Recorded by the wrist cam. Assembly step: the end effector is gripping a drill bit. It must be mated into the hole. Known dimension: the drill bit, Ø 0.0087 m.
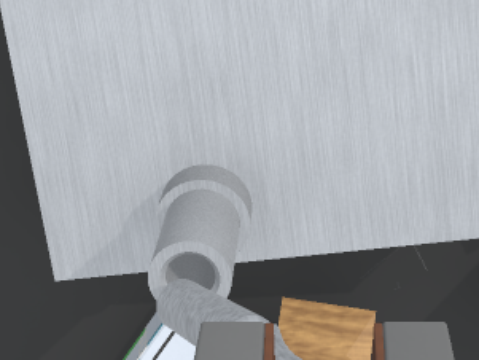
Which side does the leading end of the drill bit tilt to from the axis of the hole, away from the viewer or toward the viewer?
Away
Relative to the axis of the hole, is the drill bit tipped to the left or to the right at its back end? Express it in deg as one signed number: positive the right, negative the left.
20
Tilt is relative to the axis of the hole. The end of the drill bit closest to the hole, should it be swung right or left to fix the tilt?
It should be swung right.
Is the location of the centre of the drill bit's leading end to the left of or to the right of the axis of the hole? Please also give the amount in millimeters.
1.0 mm left
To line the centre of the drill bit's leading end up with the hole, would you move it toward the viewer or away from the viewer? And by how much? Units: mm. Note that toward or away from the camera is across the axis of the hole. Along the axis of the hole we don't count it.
3.1 mm toward
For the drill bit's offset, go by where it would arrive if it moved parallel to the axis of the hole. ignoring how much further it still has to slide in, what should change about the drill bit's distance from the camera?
make it closer
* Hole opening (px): (189, 279)
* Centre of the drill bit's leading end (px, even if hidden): (178, 303)
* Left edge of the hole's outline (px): (165, 274)
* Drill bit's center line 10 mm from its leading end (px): (196, 314)
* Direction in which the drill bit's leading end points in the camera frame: [-0.43, 0.12, 0.89]
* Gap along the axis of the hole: 3.2 mm
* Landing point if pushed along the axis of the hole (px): (181, 293)
